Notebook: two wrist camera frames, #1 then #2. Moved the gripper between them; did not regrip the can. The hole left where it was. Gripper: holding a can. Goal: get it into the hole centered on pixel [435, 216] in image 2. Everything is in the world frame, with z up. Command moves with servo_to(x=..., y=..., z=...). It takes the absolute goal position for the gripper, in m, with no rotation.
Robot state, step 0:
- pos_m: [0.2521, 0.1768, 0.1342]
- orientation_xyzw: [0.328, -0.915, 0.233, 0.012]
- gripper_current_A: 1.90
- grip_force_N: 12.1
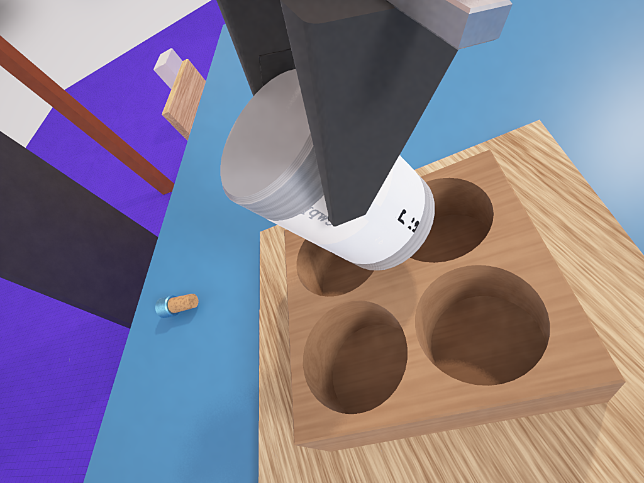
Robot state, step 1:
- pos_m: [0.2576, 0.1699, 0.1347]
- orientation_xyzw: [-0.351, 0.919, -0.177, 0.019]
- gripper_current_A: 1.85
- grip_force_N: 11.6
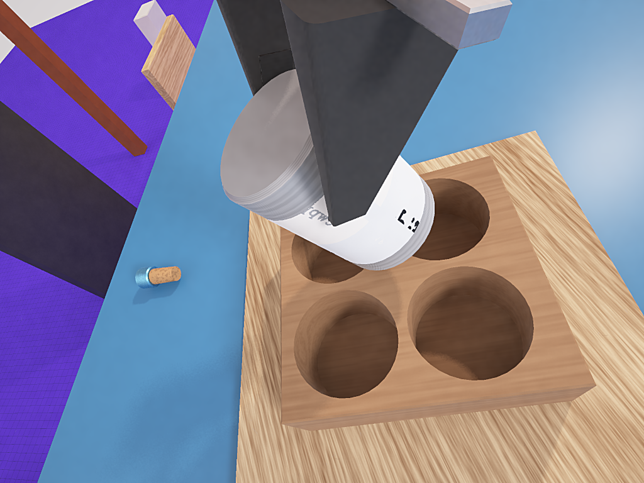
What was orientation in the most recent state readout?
[-0.351, 0.919, -0.177, 0.019]
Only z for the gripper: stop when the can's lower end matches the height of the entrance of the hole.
servo_to(x=0.2576, y=0.1699, z=0.1079)
